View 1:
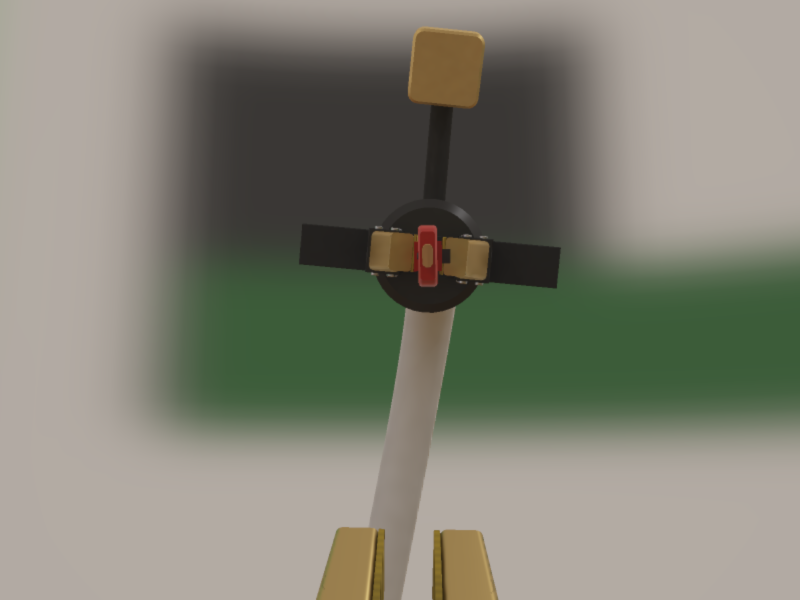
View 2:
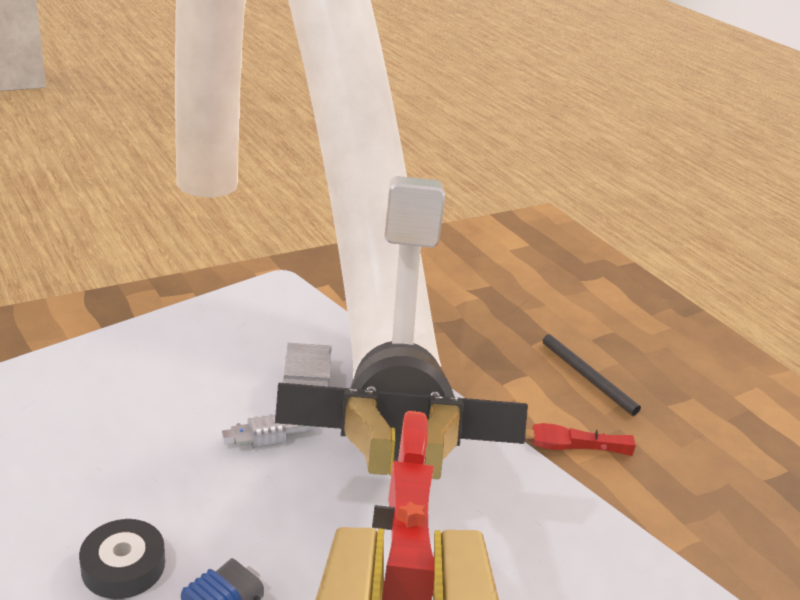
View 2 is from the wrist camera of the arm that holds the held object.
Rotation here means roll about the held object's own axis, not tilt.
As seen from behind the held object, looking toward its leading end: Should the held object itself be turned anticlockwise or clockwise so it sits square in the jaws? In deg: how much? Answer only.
6 deg anticlockwise
